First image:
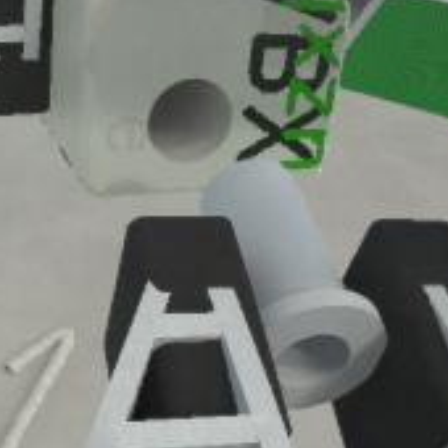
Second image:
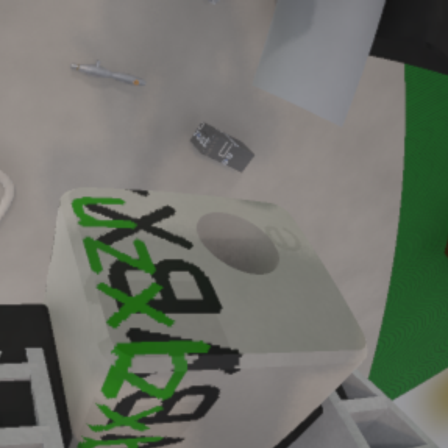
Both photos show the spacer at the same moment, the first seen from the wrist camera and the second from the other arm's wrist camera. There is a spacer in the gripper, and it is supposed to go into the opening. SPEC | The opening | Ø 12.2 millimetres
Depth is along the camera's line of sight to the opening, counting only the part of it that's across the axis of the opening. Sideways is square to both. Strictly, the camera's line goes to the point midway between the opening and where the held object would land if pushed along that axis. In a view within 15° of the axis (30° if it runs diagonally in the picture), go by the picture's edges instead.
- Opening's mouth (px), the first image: (190, 121)
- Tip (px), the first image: (248, 198)
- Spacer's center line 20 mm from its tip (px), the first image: (300, 330)
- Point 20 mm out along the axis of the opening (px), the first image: (257, 186)
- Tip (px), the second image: (297, 104)
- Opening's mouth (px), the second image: (238, 241)
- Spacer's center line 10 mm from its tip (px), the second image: (323, 26)
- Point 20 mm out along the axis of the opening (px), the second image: (298, 109)
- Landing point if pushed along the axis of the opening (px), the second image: (239, 234)
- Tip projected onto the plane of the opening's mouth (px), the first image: (183, 132)
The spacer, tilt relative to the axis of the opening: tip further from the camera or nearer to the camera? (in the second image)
Nearer
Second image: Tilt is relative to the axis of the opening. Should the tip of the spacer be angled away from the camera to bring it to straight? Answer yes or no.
yes
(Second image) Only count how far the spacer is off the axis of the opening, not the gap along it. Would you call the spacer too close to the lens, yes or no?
No
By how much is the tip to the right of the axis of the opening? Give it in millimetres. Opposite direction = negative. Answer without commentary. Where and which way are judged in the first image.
-2
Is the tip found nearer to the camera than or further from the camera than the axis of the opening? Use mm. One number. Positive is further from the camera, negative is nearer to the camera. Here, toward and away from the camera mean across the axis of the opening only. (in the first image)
0
